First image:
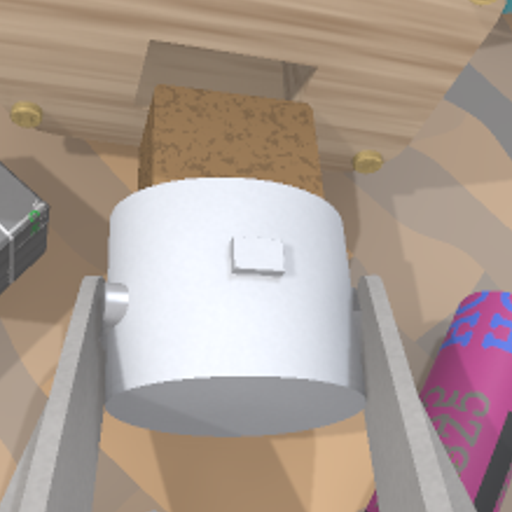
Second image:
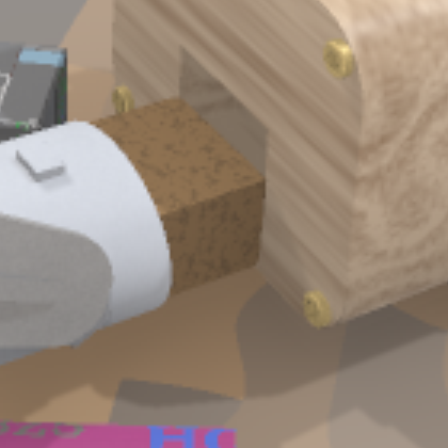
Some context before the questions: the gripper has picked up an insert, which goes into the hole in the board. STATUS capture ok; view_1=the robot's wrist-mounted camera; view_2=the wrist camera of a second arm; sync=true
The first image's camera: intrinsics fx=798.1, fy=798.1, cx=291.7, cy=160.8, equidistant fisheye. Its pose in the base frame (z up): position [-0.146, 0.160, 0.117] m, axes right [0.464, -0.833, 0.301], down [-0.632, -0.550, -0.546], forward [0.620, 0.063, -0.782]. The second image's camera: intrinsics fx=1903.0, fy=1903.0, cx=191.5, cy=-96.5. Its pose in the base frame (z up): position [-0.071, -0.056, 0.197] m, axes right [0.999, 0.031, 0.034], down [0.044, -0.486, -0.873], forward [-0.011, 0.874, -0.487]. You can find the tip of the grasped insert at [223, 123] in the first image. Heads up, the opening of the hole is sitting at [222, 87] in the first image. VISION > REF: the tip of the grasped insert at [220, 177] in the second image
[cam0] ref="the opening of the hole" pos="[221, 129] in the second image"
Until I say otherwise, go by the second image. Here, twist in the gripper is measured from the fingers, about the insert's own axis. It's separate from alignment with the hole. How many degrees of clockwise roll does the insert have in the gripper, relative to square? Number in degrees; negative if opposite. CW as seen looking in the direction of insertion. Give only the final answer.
14
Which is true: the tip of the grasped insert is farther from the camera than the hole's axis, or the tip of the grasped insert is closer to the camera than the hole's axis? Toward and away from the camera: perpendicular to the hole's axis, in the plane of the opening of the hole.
Farther
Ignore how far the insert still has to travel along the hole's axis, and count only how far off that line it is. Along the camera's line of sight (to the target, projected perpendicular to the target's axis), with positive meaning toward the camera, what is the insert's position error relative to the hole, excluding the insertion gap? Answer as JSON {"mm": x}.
{"mm": -3.5}
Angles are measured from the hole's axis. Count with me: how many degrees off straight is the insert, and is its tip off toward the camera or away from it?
2 degrees, away from the camera.
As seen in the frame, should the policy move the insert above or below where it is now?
Above
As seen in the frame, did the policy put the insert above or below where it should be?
Below
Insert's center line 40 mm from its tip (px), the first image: [235, 357]
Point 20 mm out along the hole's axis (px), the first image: [222, 198]
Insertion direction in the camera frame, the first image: [-0.05, -0.83, 0.56]
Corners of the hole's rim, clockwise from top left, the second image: [181, 44], [268, 129], [262, 218], [178, 129]
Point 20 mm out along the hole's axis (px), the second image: [106, 166]
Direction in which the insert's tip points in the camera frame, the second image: [0.85, -0.21, 0.49]
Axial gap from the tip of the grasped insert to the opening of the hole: 1.0 mm
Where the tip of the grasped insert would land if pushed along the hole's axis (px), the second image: [225, 175]
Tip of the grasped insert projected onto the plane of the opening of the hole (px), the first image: [223, 118]
